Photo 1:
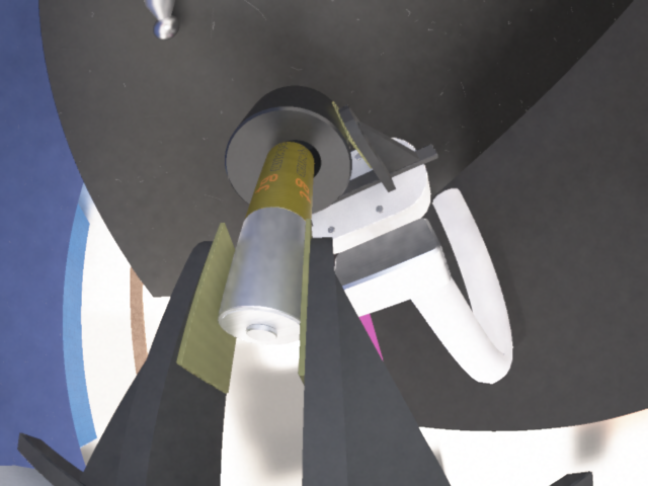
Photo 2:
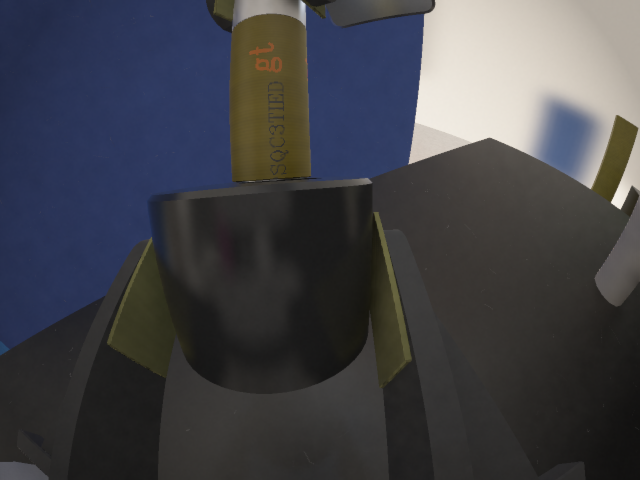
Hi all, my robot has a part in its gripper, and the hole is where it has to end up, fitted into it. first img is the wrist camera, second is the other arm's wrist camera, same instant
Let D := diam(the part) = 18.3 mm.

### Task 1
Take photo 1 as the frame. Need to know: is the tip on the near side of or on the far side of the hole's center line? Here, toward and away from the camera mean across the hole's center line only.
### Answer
Far side
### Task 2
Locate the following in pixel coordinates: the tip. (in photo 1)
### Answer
[289, 163]
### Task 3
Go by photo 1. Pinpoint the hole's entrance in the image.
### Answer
[296, 162]
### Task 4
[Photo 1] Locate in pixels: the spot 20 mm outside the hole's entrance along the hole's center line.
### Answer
[291, 193]
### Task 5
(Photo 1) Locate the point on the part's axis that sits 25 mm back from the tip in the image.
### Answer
[281, 204]
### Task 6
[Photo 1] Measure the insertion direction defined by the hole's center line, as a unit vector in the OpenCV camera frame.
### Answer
[-0.01, -0.72, 0.69]
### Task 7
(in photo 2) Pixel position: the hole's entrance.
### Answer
[280, 180]
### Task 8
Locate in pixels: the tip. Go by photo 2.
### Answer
[271, 179]
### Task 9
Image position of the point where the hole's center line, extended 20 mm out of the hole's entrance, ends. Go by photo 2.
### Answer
[277, 95]
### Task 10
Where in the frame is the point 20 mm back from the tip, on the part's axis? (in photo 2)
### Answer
[268, 96]
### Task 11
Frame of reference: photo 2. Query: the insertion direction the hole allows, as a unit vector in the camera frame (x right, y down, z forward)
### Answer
[0.04, 0.97, 0.26]
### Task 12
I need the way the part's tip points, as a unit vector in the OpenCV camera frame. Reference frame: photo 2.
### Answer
[0.04, 0.97, 0.26]
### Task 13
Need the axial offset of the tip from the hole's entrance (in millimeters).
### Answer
0.2
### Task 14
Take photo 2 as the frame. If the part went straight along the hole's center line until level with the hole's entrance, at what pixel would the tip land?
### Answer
[271, 180]
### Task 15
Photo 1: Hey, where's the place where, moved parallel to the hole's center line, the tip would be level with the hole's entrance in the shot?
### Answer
[289, 163]
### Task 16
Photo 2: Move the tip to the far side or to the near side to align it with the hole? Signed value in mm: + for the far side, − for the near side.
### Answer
-1.4
